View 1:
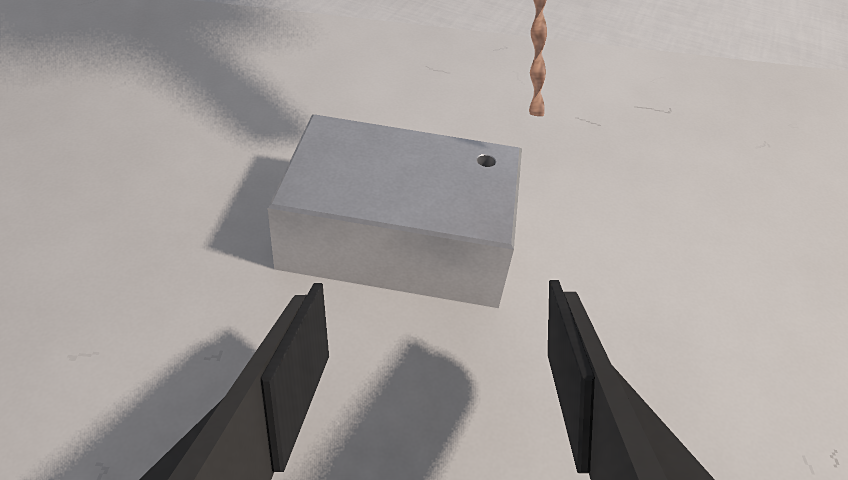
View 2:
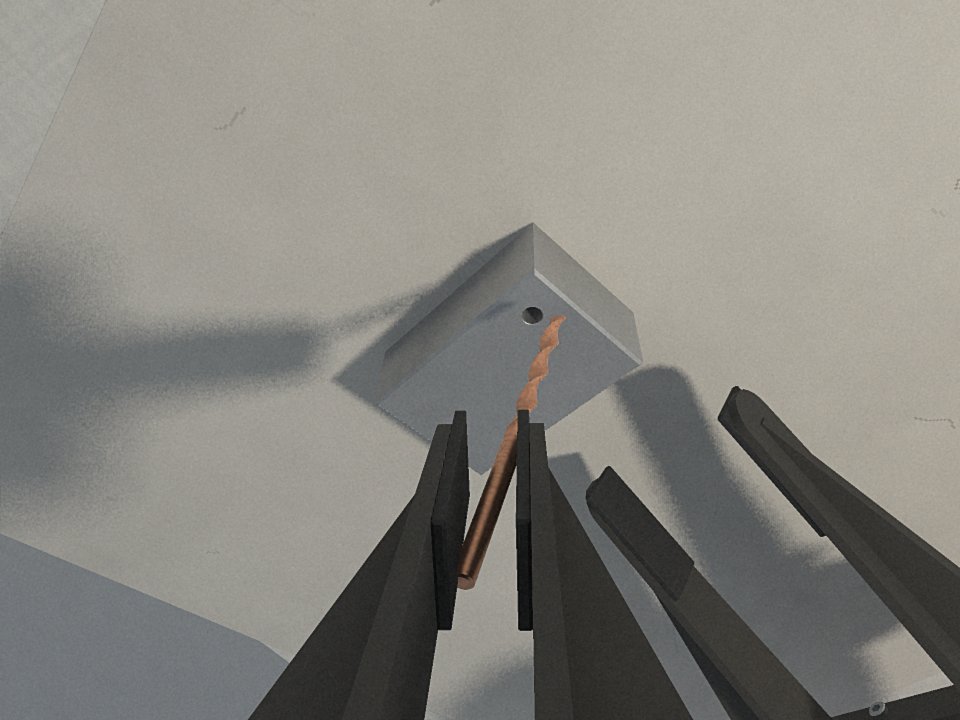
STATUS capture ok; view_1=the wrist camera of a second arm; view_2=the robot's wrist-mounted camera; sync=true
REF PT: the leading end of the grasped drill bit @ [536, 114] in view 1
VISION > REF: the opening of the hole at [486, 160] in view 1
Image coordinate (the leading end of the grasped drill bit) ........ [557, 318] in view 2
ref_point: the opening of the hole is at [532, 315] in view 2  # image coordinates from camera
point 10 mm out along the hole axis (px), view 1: [493, 125]
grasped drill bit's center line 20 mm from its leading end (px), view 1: [538, 24]
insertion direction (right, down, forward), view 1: [-0.09, 0.70, 0.71]
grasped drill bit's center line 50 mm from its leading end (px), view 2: [485, 517]
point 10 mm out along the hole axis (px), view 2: [533, 344]
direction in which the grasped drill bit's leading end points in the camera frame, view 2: [0.28, -0.61, 0.74]
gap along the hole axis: 12.8 mm
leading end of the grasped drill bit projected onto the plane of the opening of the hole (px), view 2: [555, 282]
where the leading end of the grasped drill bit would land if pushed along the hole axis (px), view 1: [525, 159]
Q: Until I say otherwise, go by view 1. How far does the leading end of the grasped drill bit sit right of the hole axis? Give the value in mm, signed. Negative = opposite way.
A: 9.0
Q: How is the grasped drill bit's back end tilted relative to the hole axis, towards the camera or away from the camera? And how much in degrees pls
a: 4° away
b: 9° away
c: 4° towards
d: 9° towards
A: b
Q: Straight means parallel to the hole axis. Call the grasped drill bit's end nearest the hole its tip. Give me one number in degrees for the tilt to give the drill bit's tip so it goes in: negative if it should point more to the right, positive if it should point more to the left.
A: +11°
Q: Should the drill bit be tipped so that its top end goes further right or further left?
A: right
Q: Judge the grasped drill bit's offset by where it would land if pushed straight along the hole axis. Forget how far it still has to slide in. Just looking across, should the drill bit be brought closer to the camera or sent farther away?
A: closer
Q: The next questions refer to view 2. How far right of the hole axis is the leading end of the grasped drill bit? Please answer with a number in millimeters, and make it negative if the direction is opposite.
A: 5.1
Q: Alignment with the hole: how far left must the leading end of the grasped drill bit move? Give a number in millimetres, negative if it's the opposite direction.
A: 5.1
